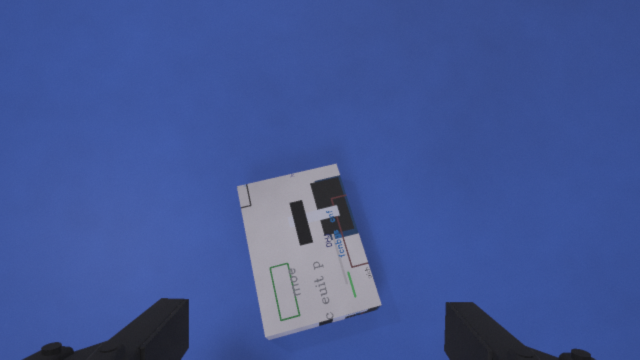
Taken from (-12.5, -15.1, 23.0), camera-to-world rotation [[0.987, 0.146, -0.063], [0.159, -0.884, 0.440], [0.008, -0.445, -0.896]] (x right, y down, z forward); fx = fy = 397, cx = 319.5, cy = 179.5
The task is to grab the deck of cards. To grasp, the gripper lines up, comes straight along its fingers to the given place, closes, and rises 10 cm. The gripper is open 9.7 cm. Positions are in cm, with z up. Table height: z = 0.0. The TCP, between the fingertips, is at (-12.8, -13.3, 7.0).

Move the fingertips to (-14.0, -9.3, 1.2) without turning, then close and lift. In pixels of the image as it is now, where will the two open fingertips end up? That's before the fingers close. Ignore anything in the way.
(219, 257) and (393, 260)

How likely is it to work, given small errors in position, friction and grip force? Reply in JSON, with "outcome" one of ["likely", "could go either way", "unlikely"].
{"outcome": "likely"}
